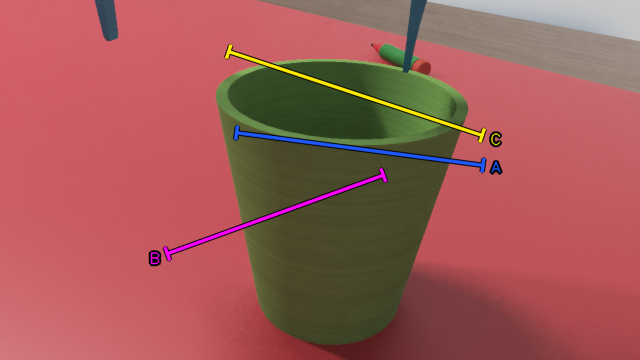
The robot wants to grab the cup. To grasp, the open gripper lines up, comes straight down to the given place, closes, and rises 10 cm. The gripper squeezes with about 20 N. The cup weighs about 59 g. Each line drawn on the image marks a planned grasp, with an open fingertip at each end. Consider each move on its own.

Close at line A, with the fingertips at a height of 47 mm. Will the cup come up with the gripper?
No

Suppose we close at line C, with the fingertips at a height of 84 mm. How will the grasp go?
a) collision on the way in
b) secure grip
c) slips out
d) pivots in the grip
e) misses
e
